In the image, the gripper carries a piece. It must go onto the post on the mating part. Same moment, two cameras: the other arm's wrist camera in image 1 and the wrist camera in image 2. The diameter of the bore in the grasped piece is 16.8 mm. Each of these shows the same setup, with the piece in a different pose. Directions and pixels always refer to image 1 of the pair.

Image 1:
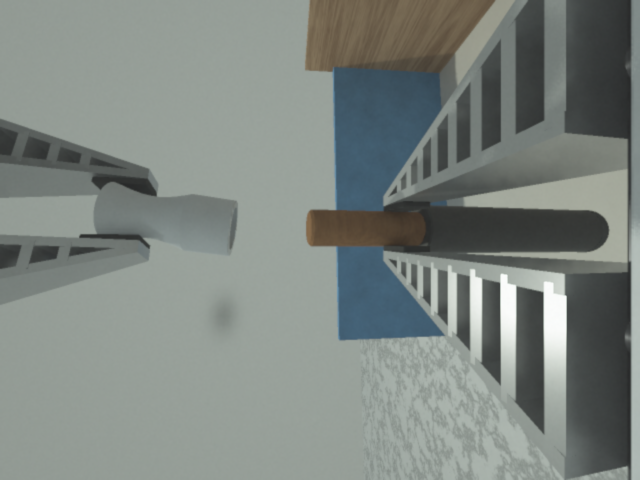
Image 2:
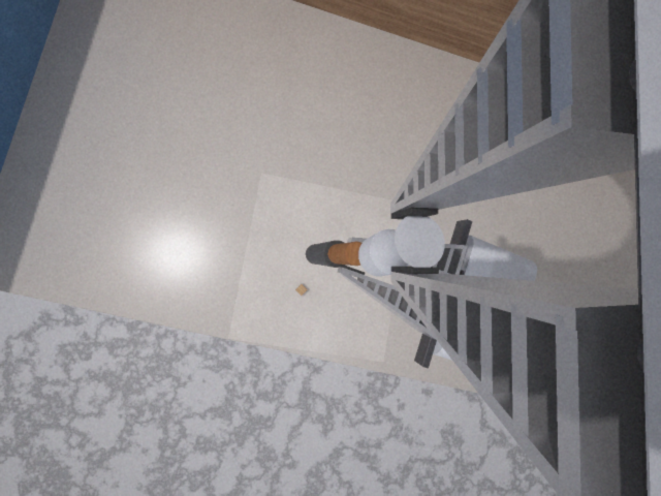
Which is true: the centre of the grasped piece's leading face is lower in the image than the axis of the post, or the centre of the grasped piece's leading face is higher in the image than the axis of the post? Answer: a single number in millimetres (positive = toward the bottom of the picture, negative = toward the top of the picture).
1
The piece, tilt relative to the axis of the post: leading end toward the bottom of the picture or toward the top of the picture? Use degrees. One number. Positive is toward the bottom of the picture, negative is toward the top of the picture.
7
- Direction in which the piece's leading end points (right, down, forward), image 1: [0.98, 0.13, 0.18]

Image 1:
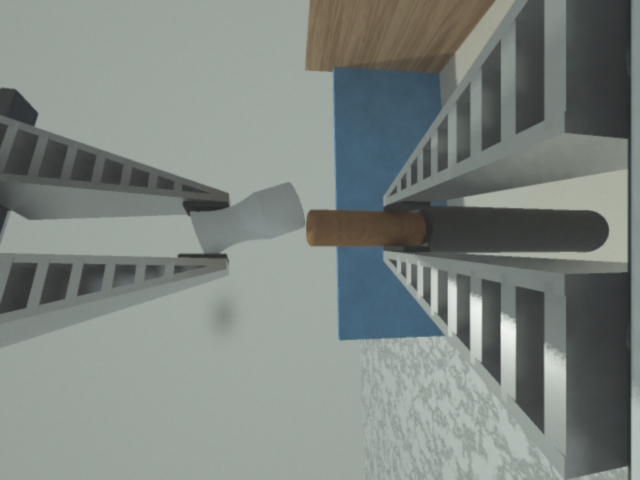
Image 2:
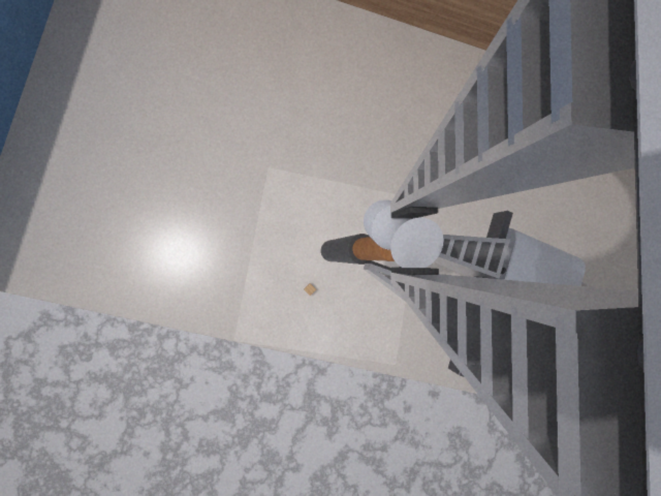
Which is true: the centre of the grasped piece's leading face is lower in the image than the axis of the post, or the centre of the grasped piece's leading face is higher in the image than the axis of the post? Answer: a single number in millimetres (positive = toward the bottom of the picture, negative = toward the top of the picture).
-10
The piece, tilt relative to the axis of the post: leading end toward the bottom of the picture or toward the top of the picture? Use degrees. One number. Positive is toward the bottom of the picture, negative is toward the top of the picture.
-19
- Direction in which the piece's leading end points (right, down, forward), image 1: [0.91, -0.33, 0.25]

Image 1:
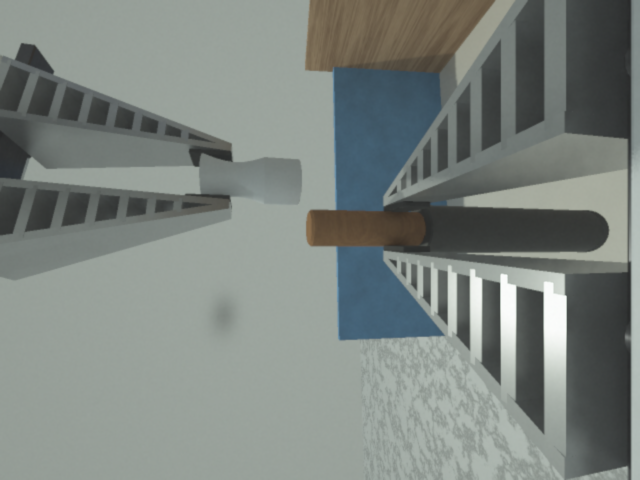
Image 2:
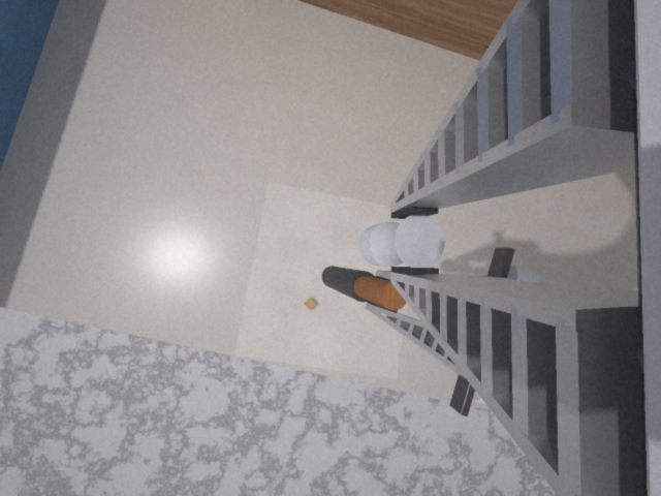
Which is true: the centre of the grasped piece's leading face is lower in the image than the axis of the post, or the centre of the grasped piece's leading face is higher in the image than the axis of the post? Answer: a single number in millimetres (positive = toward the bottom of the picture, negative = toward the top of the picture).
-20
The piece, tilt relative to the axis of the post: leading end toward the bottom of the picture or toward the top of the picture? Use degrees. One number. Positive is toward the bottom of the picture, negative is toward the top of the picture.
0
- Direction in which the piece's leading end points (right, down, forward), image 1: [0.98, 0.00, 0.22]

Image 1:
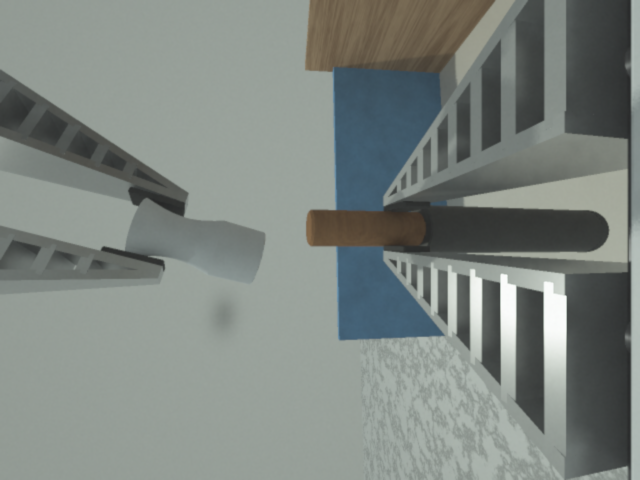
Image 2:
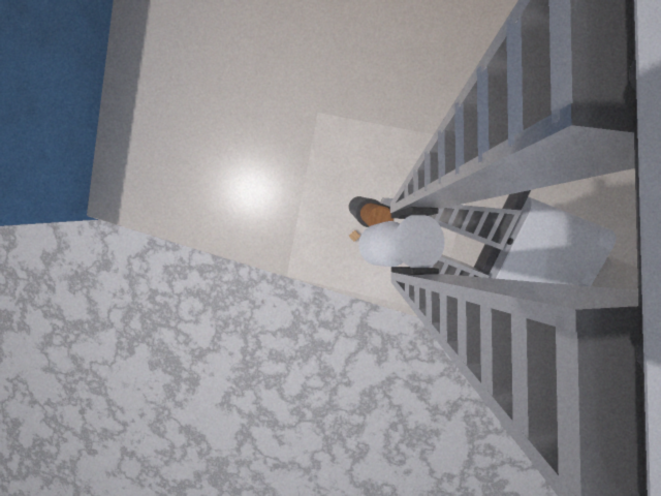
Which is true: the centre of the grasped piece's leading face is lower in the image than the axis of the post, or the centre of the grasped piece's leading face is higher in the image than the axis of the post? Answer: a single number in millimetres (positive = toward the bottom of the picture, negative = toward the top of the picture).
12
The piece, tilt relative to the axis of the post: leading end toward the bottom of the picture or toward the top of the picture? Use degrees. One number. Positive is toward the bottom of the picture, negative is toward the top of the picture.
16
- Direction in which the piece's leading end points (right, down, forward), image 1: [0.90, 0.28, 0.35]

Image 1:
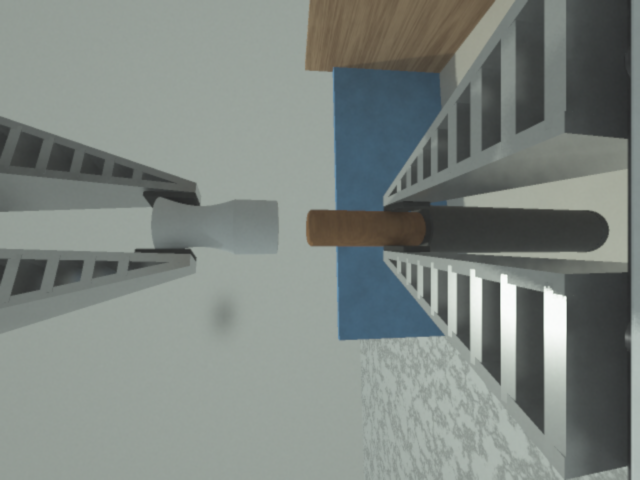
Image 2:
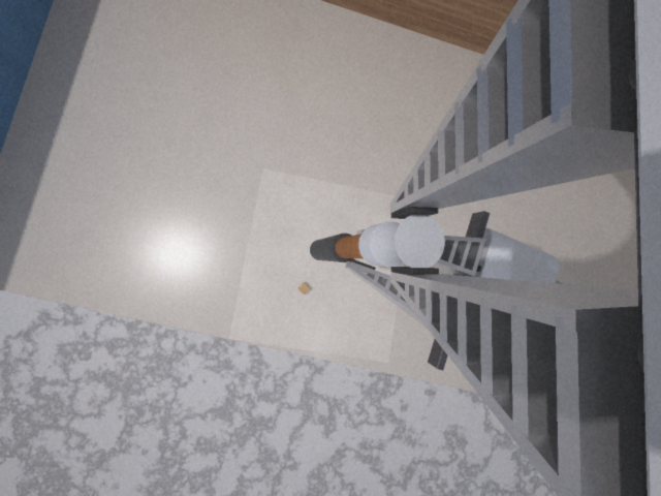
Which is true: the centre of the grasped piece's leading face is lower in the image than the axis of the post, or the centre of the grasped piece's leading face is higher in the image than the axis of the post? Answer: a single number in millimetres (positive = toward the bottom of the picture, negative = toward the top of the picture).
0
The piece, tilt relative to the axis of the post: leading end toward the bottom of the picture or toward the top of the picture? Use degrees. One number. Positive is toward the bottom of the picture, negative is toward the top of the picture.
0
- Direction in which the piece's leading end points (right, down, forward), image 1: [0.98, 0.00, 0.22]
